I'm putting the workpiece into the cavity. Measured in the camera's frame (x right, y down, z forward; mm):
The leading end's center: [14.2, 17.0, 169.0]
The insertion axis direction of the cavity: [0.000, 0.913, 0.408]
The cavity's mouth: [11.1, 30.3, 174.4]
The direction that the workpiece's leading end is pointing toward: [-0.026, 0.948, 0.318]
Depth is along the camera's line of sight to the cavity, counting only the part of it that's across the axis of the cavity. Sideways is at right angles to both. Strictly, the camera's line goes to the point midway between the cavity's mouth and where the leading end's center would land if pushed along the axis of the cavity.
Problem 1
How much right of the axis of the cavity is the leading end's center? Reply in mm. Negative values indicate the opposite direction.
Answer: 3.1
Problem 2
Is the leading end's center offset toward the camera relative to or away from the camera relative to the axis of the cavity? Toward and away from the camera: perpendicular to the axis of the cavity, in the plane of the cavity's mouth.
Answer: Away
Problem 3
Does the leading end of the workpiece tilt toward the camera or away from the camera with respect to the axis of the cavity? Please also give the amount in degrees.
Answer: Toward, 6°
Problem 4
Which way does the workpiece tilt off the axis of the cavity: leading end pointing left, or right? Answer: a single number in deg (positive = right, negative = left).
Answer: -1
